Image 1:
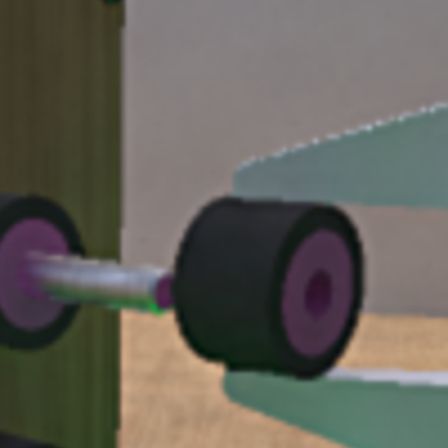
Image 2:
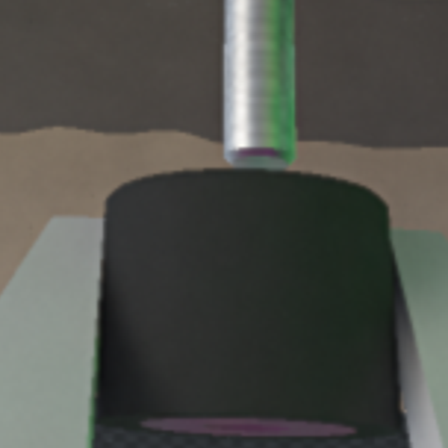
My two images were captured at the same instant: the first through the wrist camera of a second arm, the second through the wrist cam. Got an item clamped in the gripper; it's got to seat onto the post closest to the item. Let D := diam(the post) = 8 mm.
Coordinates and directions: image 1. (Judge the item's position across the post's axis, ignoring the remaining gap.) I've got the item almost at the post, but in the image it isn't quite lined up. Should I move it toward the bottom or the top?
bottom
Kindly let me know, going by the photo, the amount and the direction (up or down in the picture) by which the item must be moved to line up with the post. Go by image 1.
Down, 3.3 mm
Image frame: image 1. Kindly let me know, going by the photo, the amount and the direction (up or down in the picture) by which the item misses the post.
Up, 3.3 mm
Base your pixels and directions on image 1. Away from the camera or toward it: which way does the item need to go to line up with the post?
toward
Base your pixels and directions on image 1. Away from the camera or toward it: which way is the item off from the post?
away
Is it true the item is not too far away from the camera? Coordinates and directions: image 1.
No
